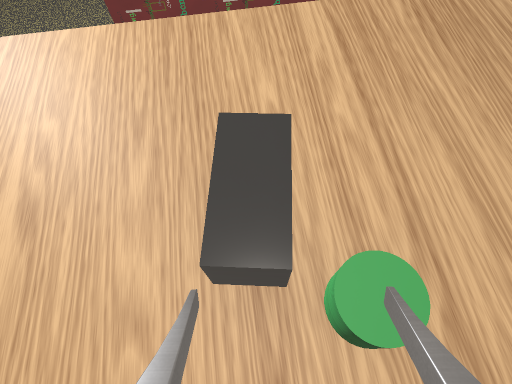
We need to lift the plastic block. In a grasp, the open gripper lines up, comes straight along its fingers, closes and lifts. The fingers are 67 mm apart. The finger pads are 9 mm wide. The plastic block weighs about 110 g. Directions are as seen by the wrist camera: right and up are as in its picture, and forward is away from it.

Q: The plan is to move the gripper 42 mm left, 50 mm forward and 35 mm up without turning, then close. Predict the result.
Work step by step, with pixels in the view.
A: Open fingertips: [134, 197] and [263, 195]
Their height above the table: 23 mm
Way in: a finger hits the plastic block at [264, 228].
Answer: A finger hits the plastic block on the way in.
